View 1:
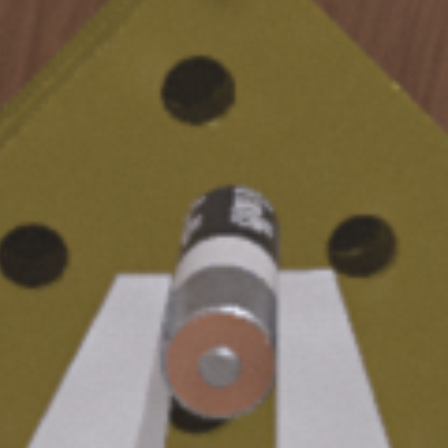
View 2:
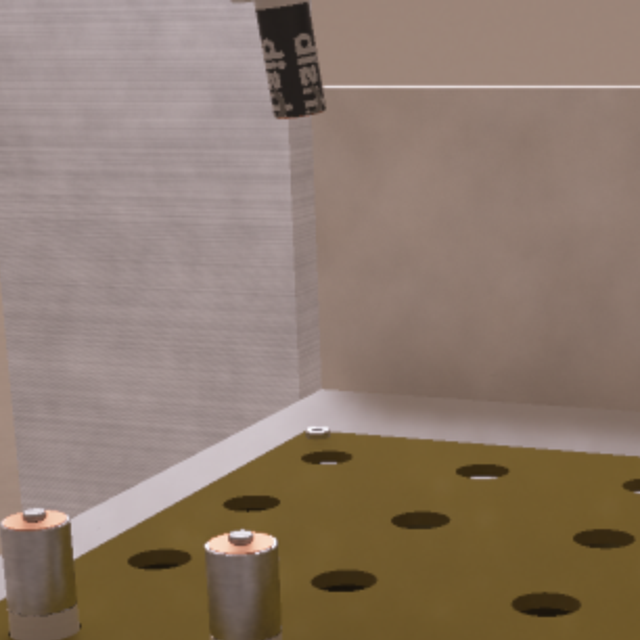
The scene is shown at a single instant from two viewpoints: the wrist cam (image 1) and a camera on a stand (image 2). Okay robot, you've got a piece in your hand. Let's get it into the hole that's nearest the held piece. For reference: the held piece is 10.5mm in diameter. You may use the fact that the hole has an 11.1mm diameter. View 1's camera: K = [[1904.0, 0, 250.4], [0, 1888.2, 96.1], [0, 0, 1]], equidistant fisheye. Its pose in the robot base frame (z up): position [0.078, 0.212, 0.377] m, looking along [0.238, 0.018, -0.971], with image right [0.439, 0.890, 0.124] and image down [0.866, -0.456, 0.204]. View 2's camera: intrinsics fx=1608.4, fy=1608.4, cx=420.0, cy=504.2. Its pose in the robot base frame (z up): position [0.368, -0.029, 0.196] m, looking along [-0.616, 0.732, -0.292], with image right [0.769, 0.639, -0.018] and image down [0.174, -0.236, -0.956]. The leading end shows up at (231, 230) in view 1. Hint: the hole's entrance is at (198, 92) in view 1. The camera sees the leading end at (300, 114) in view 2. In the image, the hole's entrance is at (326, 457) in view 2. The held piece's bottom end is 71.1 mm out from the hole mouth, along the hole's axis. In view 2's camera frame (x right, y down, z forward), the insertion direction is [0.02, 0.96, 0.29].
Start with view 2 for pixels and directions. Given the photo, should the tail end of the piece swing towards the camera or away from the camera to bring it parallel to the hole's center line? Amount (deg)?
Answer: Away, 2 degrees
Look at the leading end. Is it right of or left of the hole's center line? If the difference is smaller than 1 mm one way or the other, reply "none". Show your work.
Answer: Leading end at (300, 114), hole at (326, 457)
Gap along the axis ≈ 71.1 mm
Pushed straight in, it lands at (313, 460)
Its miss has a component of 13.2 px left
Scale that way ≈ 4.73 px/mm
Offset = 13.2 / 4.73 = 2.8 mm
Answer: Left
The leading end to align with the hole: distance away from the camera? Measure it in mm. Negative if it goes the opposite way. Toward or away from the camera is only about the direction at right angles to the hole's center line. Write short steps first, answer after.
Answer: View 2: leading end at (300, 114), hole at (326, 457)
View 1: leading end at (231, 230), hole at (198, 92)
Let g be the gap along the axis, d the offset away from view 2's camera, and s the offset to the right in view 2
s ≈ -2.8 mm
In view 2 it looks 68.1 mm out along the axis: 0.96 g + 0.26 d = 68.1
In view 1 it looks 15.3 mm out along the axis: 0.22 g - 0.69 d + 0.69 s = 15.3
Solving: g = 71.5 mm, d = -2.2 mm
Answer: 2.2
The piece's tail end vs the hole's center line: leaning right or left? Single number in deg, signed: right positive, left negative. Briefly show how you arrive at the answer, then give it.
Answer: Leading end at (300, 114)
20 mm back along its center line: (282, 10)
If it were straight, that would be at (296, 9)
The difference has a component of 13.5 px left
At about 5.15 px/mm, that's 13.5 / 5.15 = 2.6 mm
Its tail end leans asin(2.6 / 20) = 7° that way, so its leading end points right
Answer: -7
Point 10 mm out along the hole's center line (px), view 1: (205, 106)
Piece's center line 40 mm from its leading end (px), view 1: (221, 349)
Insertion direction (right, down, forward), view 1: [-0.12, -0.20, 0.97]
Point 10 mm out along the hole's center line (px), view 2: (325, 411)
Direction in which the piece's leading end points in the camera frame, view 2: [0.15, 0.93, 0.34]
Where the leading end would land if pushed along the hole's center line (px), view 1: (176, 98)
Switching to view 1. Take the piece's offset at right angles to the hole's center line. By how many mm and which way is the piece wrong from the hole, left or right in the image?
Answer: 3.3 mm left
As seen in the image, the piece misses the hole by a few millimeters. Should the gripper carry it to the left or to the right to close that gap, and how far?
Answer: To the right, 3.3 mm
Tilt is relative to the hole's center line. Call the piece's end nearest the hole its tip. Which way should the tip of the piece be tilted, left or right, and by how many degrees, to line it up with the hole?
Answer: Left, 8 degrees
